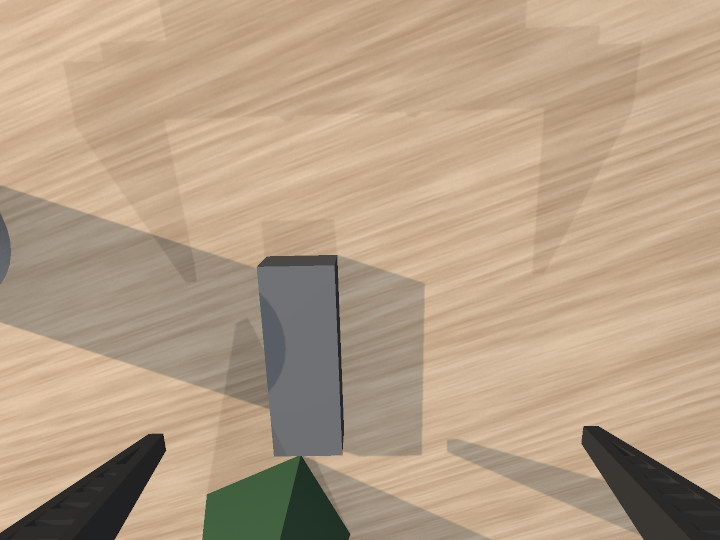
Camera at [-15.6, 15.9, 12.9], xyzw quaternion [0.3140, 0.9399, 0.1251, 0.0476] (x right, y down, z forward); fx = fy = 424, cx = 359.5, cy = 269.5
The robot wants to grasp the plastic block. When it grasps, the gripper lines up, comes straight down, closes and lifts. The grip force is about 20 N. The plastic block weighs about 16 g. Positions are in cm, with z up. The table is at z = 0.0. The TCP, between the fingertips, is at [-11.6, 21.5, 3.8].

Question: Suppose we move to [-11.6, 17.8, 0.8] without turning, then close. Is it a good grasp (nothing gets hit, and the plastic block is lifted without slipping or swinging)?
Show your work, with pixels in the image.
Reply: Open fingertips: [125, 293] and [471, 285]
Their height above the table: 0.8 cm
Way in: clear.
The fingers overlap it by 0.5 cm from their tips.
Width at the pads: 2.1 cm
Once gripped, the pads press on it head-on.
Weight: about 16 g
Center of mass: [305, 357], 2.3 cm horizontally from the middle of where it's gripped
The pads can hold that.
Answer: Yes.

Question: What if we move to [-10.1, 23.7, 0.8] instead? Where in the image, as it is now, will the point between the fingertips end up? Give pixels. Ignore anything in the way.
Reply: [374, 448]
